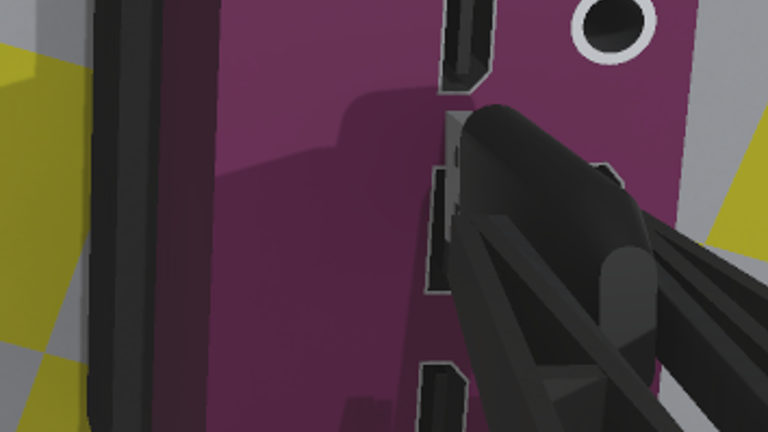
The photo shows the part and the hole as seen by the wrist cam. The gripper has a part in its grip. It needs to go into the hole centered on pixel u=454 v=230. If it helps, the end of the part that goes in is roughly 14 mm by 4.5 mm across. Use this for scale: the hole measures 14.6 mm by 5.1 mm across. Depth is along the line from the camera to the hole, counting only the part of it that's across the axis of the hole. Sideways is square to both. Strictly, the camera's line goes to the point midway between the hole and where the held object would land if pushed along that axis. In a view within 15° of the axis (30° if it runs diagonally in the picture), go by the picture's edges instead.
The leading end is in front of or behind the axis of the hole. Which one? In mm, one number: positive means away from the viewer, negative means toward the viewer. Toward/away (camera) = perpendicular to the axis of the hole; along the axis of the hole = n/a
-6
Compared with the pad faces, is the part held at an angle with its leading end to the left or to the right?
Right
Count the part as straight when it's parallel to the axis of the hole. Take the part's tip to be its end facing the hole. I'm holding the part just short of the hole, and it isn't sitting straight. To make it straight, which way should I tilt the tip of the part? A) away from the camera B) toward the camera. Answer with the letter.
B
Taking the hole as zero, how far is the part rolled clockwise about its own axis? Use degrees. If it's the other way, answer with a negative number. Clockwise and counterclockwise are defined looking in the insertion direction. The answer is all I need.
0.0
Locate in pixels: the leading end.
[465, 173]
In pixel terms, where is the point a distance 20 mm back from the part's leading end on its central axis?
[529, 232]
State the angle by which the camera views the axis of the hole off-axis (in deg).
32.7°
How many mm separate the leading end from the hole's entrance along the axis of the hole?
1 mm
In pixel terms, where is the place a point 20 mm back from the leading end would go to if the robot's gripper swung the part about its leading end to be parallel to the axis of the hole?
[537, 262]
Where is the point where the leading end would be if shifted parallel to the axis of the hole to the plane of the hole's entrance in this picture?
[461, 168]
